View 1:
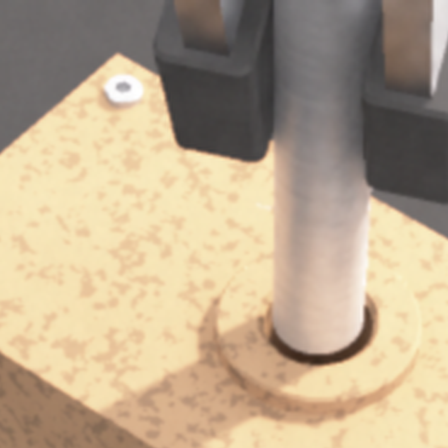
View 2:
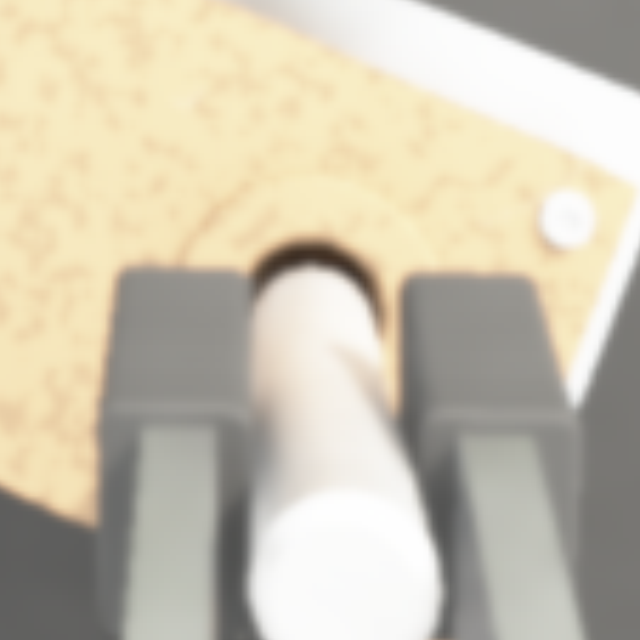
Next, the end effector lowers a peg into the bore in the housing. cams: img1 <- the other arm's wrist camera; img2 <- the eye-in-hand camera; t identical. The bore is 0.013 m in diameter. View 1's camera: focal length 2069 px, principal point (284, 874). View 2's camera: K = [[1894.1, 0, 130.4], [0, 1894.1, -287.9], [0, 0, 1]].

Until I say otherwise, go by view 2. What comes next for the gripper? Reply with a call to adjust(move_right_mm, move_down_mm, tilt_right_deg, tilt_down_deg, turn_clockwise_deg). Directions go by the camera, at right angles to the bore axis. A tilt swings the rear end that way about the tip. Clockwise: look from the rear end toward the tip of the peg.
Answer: adjust(-0.1, -1.0, 0, -4, 0)

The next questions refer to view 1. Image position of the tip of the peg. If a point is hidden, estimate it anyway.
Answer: (317, 323)

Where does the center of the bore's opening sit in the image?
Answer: (318, 319)

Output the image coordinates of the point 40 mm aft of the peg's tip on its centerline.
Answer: (326, 60)

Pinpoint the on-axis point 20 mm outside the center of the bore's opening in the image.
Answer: (325, 190)

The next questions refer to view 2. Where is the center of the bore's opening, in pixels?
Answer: (309, 314)

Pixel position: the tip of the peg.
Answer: (311, 327)

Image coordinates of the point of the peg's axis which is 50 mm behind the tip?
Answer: (335, 519)

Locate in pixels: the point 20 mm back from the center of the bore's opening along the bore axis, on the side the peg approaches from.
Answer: (317, 358)

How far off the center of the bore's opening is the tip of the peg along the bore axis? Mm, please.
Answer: 0.4 mm

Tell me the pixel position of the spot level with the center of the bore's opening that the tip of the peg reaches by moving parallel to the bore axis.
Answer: (311, 326)

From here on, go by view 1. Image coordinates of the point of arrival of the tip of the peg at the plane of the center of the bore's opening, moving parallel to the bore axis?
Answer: (317, 325)

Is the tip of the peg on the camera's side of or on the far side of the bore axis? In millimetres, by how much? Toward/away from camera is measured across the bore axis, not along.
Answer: camera's side, 1.0 mm

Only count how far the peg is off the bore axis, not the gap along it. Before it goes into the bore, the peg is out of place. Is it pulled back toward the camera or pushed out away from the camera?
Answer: Pulled back
